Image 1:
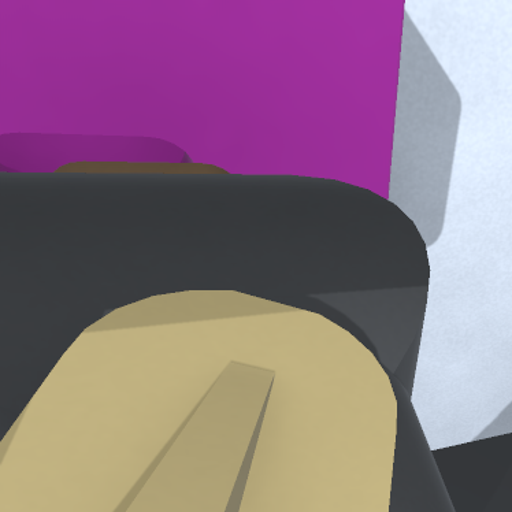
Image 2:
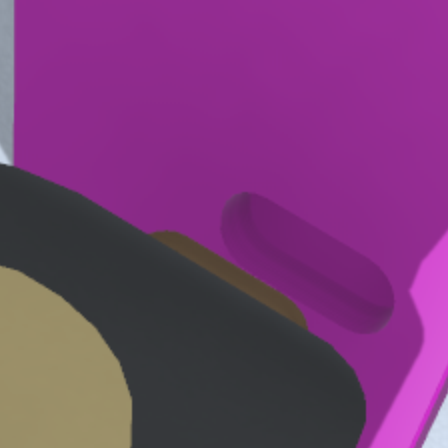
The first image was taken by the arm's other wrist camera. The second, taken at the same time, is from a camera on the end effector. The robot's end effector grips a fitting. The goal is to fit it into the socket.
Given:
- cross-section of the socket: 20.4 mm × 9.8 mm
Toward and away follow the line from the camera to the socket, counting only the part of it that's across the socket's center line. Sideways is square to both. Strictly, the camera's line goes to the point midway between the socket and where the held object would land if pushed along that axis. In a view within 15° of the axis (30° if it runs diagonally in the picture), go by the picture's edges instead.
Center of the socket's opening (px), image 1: [97, 172]
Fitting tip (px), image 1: [151, 193]
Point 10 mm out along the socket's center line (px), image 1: [116, 230]
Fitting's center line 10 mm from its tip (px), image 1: [174, 253]
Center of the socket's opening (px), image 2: [306, 265]
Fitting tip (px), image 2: [228, 296]
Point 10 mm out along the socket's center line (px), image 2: [257, 312]
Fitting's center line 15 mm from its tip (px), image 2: [138, 374]
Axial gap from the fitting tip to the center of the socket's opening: 7.2 mm
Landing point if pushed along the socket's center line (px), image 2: [265, 264]
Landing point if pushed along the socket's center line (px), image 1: [136, 152]

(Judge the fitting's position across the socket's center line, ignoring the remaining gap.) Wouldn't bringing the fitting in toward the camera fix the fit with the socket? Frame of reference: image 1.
No

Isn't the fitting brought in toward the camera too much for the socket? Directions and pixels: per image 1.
Yes

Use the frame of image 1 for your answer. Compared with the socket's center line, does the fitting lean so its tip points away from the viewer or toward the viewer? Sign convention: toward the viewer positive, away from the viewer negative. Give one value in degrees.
-0.3

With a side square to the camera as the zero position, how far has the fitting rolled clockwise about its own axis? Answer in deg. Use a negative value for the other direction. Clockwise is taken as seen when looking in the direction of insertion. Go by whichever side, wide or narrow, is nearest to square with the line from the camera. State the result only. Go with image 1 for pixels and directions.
+6.6
